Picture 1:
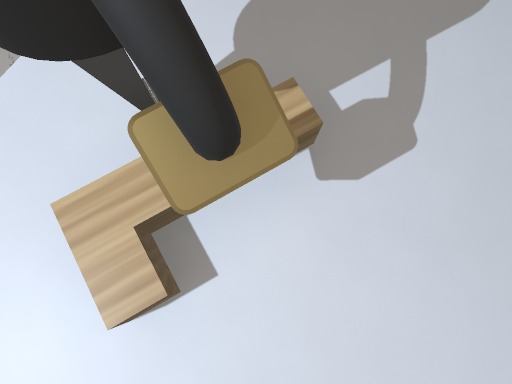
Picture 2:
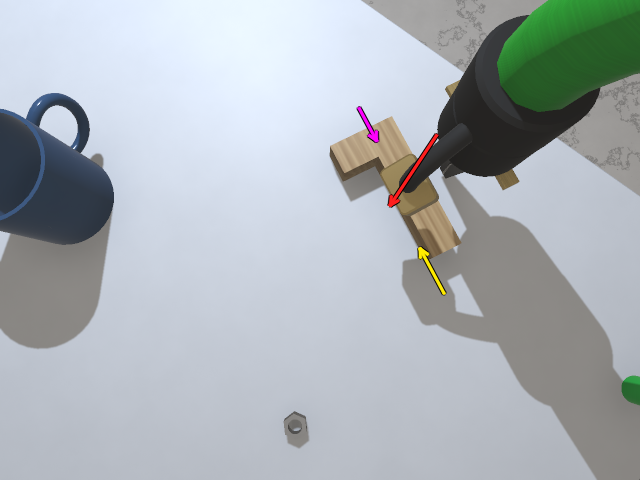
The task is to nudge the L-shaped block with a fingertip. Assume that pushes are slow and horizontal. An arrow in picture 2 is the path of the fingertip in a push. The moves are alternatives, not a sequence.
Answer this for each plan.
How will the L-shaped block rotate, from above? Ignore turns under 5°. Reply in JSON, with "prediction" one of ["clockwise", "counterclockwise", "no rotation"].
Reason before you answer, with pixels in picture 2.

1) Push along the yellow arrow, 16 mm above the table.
Center of mass: [397, 182]
Path: [444, 293] to [420, 248]
Looking along the push, its line passes 11 mm left of the center of mass.
The fingertip meets that side 39° from head-on, so it slides along it, and the force ends up near the center of mass.
Answer: {"prediction": "no rotation"}

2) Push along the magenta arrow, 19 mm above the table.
Center of mass: [397, 182]
Path: [359, 108] to [376, 140]
The line of the push goes through the center of mass.
That leaves almost no lever to turn it.
Answer: {"prediction": "no rotation"}
